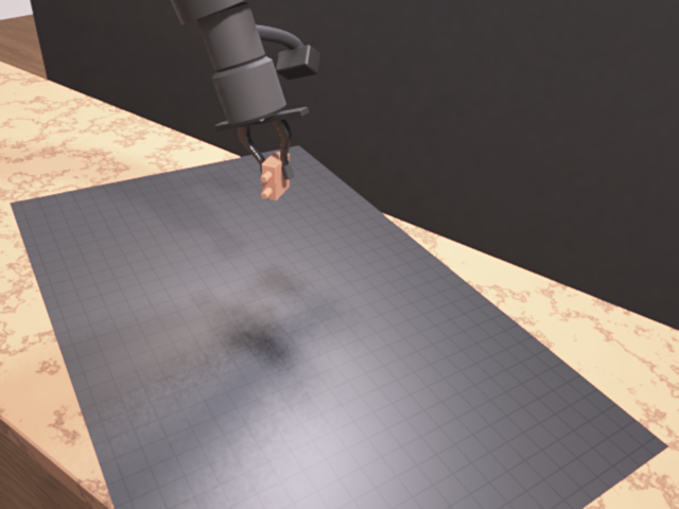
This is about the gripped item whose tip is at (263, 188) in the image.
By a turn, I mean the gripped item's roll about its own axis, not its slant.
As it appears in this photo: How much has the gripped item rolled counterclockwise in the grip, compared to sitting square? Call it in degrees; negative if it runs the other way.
-24

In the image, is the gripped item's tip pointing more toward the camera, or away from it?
toward

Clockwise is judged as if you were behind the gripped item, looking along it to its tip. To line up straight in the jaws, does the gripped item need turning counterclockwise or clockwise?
clockwise

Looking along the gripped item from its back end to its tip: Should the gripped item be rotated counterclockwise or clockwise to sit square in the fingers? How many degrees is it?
clockwise, 24°
